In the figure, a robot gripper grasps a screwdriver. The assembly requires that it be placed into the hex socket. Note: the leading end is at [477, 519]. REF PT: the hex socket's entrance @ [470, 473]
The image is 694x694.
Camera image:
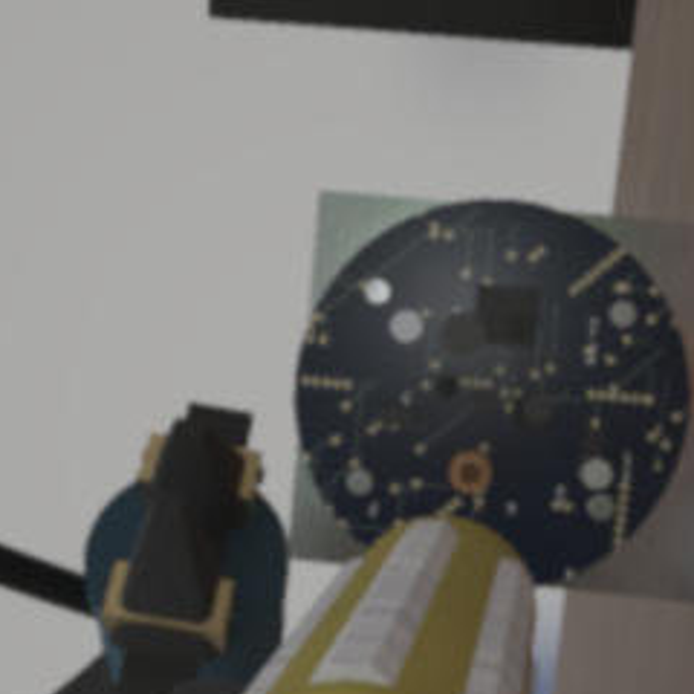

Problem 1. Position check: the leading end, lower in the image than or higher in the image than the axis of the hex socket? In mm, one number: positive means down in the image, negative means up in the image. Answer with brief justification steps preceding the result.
Leading end at [477, 519], hex socket at [470, 473]
Gap along the axis ≈ 26.4 mm
Pushed straight in, it lands at [475, 494]
Its miss has a component of 21.5 px down in the image
Scale that way ≈ 5.71 px/mm
Offset = 21.5 / 5.71 = 3.8 mm
Answer: 3.8
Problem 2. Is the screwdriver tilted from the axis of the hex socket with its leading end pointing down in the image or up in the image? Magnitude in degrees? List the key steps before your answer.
Leading end at [477, 519]
50 mm back along its center line: [435, 625]
If it were straight, that would be at [484, 595]
The difference has a component of 31.3 px down in the image
At about 9.3 px/mm, that's 31.3 / 9.3 = 3.4 mm
Its rear end leans asin(3.4 / 50) = 4° that way, so its leading end points up in the image
Answer: 4° up
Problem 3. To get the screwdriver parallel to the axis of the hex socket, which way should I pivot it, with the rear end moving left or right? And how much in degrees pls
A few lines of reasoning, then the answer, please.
Leading end at [477, 519]
50 mm back along its center line: [435, 625]
If it were straight, that would be at [484, 595]
The difference has a component of 48.7 px left
At about 9.49 px/mm, that's 48.7 / 9.49 = 5.1 mm
Its rear end leans asin(5.1 / 50) = 6° that way, so its leading end points right
Answer: 6° right
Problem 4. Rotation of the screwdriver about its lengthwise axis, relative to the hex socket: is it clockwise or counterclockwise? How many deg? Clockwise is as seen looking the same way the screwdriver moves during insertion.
Can't tell exactly from this view: somewhere between 26° clockwise and 10° counterclockwise. A closer look or another angle would help.
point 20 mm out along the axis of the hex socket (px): [471, 488]
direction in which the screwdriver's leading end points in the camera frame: [0.17, -0.15, 0.97]
